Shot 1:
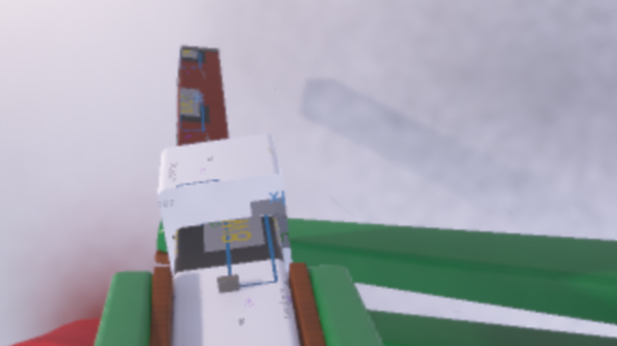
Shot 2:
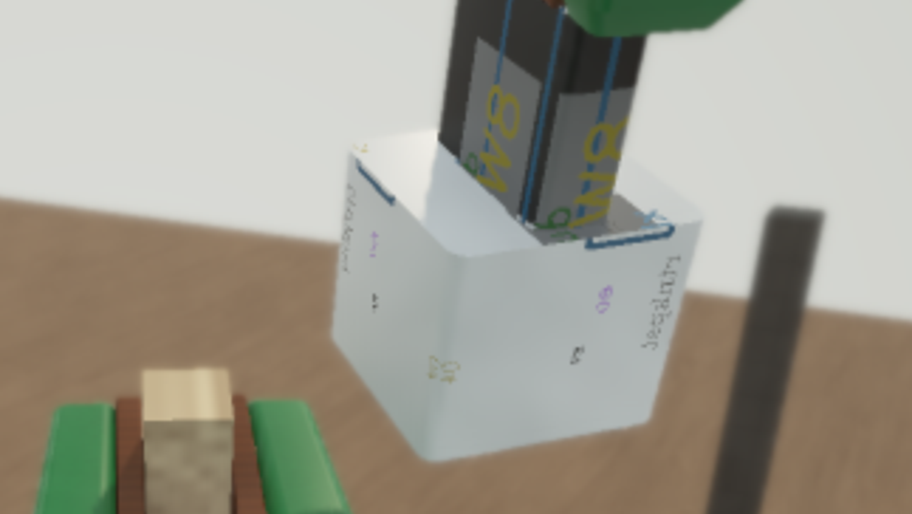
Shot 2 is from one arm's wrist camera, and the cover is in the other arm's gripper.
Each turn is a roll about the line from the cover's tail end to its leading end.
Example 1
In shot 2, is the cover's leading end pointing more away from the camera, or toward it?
away
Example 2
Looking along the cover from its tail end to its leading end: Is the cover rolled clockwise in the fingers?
no
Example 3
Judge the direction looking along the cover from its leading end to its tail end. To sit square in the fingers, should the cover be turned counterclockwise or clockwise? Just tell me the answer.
counterclockwise
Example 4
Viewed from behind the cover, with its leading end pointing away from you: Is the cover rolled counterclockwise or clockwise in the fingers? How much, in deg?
counterclockwise, 7°
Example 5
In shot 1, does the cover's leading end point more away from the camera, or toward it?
away
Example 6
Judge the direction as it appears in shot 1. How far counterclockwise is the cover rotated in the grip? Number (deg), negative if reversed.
+7
